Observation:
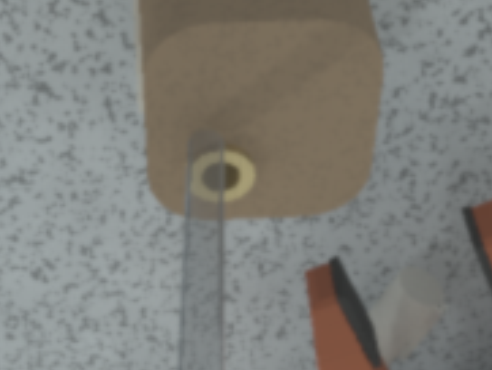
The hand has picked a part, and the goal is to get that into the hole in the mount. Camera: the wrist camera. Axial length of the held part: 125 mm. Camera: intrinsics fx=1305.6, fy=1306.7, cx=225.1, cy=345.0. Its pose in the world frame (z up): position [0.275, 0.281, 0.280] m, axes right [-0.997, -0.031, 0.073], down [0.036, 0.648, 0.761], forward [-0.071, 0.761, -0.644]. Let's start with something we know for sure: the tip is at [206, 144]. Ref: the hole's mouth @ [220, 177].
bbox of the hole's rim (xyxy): [201, 162, 240, 191]
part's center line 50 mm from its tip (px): [202, 297]
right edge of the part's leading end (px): [224, 143]
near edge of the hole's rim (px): [219, 162]
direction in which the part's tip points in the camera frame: [0.00, -0.60, 0.80]
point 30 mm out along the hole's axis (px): [232, 290]

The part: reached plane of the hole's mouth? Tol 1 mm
yes
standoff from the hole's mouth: 0.9 mm
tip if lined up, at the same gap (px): [221, 180]
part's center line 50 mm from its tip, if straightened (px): [225, 347]
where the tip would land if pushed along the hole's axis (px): [205, 141]

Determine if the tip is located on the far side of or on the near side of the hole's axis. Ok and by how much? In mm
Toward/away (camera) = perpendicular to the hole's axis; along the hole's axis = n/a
near side, 9.3 mm

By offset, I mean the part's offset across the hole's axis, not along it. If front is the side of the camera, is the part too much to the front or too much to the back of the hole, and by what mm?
Too much to the front, 9.3 mm.

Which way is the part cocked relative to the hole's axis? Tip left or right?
right

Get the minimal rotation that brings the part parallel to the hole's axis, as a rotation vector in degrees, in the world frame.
[-13, -5, 0]

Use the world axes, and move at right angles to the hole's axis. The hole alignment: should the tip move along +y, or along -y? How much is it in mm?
+y, 9.1 mm

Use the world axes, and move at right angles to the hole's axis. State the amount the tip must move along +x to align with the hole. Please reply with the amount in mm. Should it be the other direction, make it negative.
-3.1

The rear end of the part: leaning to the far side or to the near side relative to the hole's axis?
near side

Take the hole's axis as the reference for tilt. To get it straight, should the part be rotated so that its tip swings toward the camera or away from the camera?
Toward the camera

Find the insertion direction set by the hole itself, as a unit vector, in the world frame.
[0.00, 0.00, -1.00]
